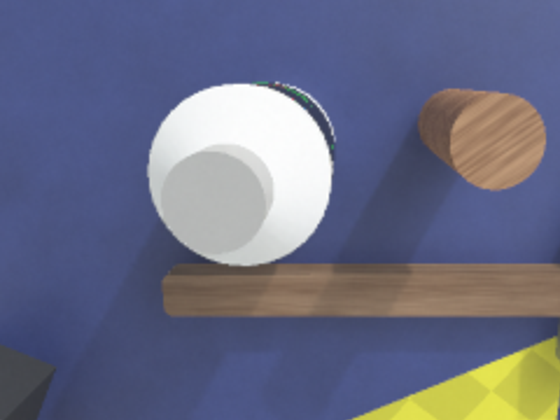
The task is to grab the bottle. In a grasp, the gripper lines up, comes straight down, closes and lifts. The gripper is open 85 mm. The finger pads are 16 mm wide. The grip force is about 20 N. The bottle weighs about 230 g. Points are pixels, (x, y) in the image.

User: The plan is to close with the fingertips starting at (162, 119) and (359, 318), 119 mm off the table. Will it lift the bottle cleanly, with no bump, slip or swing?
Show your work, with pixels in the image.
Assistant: Way in: clear.
The fingers overlap it by 21 mm from their tips.
Width at the pads: 30 mm
Once gripped, the pads press on it head-on.
Weight: about 230 g
Center of mass: (256, 162), 1 mm horizontally from the middle of where it's gripped
The pads can hold that.
Answer: Yes.
